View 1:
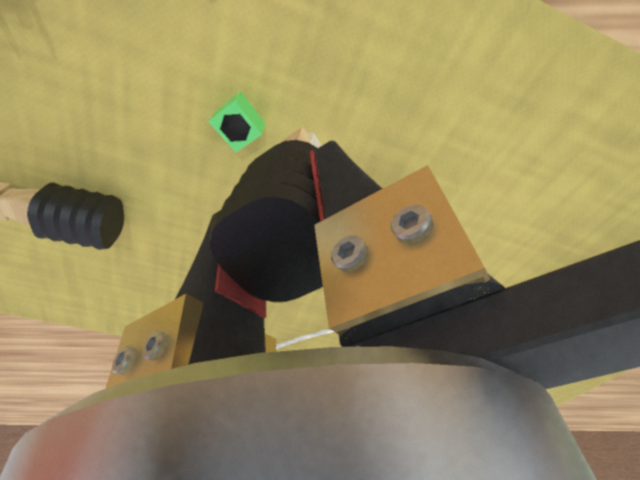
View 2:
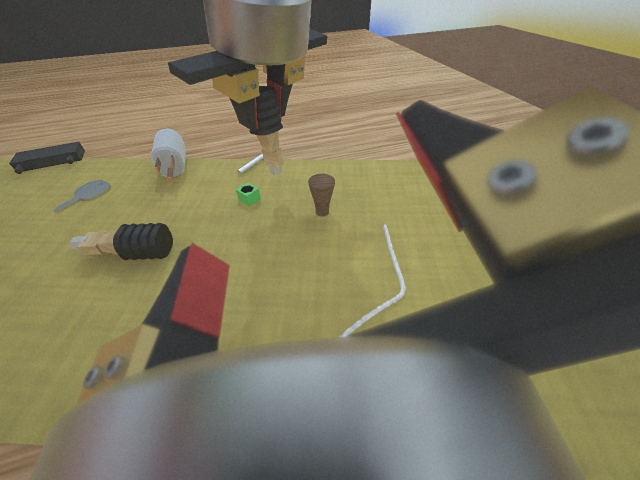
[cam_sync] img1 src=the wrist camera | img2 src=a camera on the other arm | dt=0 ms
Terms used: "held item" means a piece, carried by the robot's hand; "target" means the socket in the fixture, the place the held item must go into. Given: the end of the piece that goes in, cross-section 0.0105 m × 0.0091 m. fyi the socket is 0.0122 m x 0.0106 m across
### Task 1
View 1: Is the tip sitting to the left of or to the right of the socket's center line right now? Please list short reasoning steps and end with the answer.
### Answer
Tip at (307, 145), socket at (235, 128)
Gap along the axis ≈ 12.1 mm
Pushed straight in, it lands at (308, 131)
Its miss has a component of 71.1 px to the right
Scale that way ≈ 2.68 px/mm
Offset = 71.1 / 2.68 = 26.5 mm
Answer: right

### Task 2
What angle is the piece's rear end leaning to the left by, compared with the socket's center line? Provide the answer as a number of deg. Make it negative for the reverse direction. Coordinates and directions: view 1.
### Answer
6

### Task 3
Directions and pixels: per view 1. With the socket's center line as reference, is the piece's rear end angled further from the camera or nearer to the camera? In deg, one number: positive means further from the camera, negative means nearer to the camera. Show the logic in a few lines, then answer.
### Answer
Tip at (307, 145)
50 mm back along its center line: (286, 215)
If it were straight, that would be at (301, 236)
The difference has a component of 15.4 px nearer to the camera
At about 3.43 px/mm, that's 15.4 / 3.43 = 4.5 mm
Its rear end leans asin(4.5 / 50) = 5° that way, so its tip points further from the camera
Answer: -5

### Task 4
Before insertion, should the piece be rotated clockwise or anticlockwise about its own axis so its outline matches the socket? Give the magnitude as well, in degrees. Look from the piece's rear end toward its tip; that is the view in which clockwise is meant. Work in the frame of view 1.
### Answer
0 deg

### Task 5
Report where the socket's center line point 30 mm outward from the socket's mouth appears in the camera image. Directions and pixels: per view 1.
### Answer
(216, 165)

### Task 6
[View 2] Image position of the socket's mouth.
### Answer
(247, 189)

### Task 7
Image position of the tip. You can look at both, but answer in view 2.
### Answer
(276, 172)

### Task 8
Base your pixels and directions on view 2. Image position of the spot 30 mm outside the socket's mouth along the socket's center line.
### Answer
(239, 158)

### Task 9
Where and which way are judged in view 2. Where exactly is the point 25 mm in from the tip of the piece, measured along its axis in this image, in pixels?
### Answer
(269, 144)

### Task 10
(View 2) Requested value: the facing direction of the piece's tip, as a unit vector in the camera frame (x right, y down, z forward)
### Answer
[0.12, 0.76, 0.64]

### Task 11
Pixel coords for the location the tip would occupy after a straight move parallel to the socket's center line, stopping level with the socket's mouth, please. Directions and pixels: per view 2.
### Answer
(278, 184)
